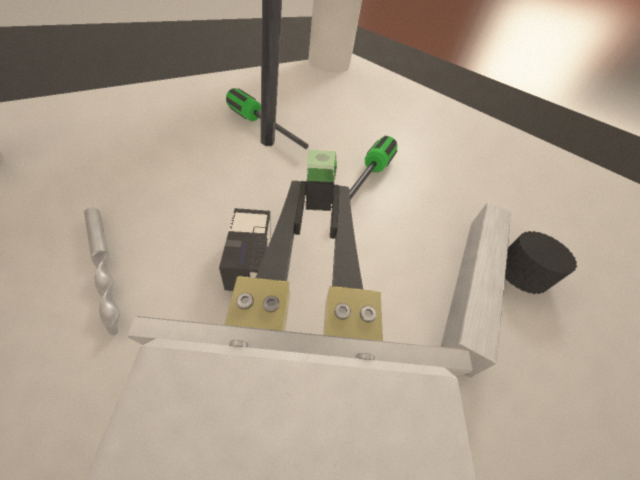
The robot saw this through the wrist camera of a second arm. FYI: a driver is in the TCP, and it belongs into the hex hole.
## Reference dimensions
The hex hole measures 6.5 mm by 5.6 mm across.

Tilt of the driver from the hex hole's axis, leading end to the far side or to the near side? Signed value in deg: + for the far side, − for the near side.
-2
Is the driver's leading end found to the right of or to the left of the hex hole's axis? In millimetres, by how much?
22 mm left
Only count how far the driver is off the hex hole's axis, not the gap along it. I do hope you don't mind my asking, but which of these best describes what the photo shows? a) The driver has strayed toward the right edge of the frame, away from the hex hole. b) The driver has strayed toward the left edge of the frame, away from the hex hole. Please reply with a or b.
b
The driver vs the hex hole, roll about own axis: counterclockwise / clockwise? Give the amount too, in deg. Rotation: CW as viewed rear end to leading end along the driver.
Hard to tell from this view: probably between 6° clockwise and 24° counterclockwise. I'd look again from closer, or from another side.
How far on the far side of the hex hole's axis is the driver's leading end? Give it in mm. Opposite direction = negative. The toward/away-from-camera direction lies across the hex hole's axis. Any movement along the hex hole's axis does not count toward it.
+4
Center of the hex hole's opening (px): (322, 157)
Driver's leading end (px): (267, 143)
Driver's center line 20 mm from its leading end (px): (269, 91)
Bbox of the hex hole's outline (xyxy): [314, 153, 329, 161]
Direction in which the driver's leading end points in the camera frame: [-0.17, 0.68, 0.72]
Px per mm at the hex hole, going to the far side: 1.4
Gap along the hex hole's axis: 3 mm
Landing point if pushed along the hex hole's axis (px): (267, 149)
